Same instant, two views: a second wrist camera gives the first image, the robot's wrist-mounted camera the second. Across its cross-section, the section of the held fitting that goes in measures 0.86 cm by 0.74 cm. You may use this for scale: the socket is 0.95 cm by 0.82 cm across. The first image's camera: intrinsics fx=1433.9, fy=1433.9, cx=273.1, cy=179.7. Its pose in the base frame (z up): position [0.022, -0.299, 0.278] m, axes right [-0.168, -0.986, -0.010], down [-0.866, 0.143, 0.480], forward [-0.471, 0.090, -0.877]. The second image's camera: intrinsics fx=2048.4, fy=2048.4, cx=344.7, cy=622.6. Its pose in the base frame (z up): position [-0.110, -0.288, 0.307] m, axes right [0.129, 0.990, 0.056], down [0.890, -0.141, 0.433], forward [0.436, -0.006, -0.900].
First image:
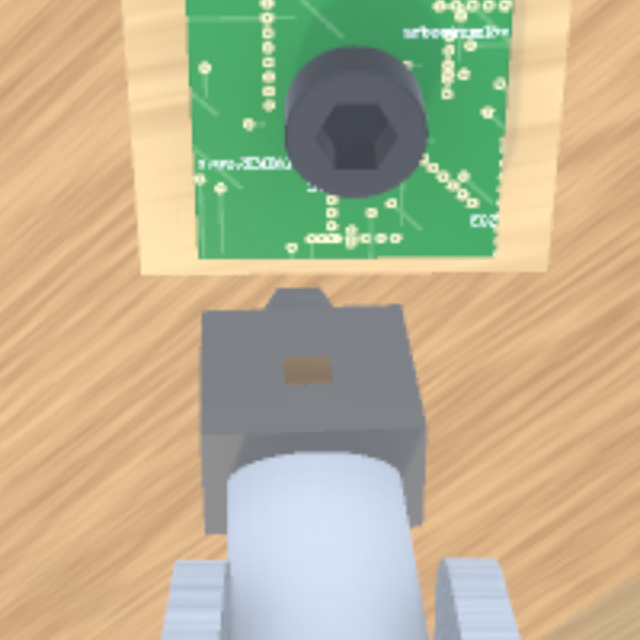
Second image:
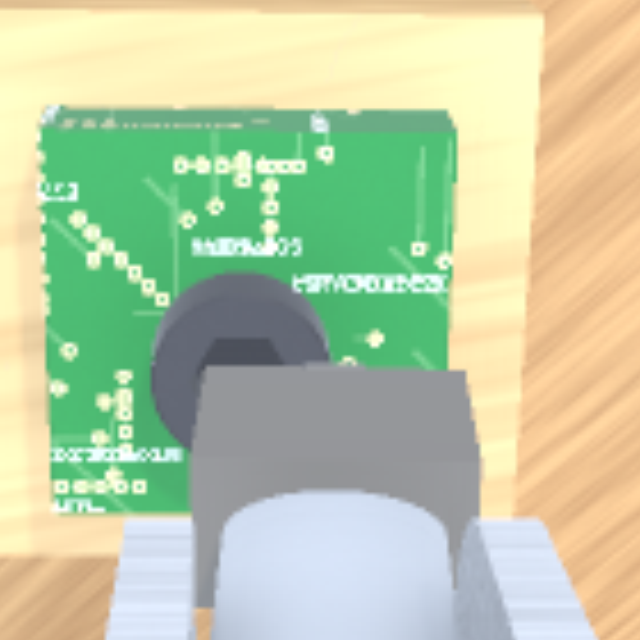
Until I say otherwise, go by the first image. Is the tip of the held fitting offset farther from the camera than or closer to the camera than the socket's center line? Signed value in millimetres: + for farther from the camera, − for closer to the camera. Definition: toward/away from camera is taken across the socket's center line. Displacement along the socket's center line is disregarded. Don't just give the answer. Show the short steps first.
The first image: tip at (298, 318), socket at (356, 137)
The second image: tip at (333, 408), socket at (242, 383)
Let g be the gap along the axis, d the offset away from the first image's camera, and s the offset to the right in the first image
s ≈ -6.9 mm
In the first image it looks 17.2 mm out along the axis: 0.46 g + 0.89 d + 0.04 s = 17.2
In the second image it looks 2.1 mm out along the axis: 0.33 g - 0.95 d + 0.01 s = 2.1
Solving: g = 25.4 mm, d = 6.5 mm
Answer: 6.5
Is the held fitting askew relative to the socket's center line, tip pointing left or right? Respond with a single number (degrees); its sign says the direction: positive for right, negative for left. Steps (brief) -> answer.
Tip at (298, 318)
30 mm back along its center line: (318, 528)
If it were straight, that would be at (300, 529)
The difference has a component of 18.0 px right
At about 12.47 px/mm, that's 18.0 / 12.47 = 1.4 mm
Its tail end leans asin(1.4 / 30) = 3° that way, so its tip points left
Answer: -3
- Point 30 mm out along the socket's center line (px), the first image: (369, 283)
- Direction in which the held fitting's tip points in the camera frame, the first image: [-0.04, -0.48, 0.88]
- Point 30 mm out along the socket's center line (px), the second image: (246, 514)
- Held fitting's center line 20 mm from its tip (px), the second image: (334, 509)
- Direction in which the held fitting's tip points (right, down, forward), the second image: [-0.01, -0.43, 0.90]
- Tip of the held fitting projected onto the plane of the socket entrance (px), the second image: (318, 308)
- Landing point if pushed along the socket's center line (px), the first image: (297, 191)
